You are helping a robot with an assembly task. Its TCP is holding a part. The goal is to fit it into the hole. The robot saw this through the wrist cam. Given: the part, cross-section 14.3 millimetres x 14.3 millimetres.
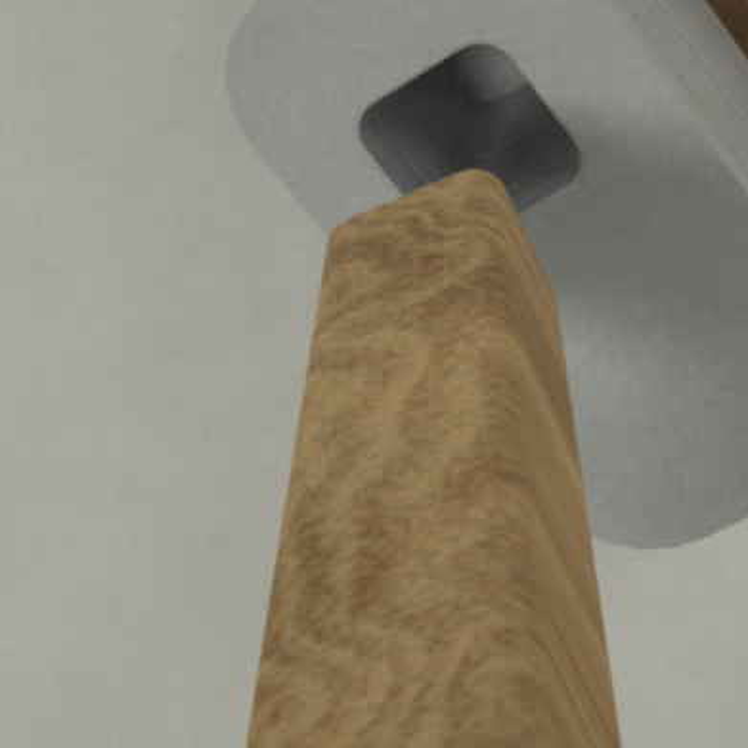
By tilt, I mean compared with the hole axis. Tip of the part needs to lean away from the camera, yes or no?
No

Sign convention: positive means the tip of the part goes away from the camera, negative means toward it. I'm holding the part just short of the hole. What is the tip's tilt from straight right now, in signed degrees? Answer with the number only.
9

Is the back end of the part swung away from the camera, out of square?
No

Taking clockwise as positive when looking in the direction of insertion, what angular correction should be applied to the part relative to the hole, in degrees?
-12°

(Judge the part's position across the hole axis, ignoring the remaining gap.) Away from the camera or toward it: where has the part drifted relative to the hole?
Away from it

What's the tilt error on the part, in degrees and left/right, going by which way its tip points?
5° left
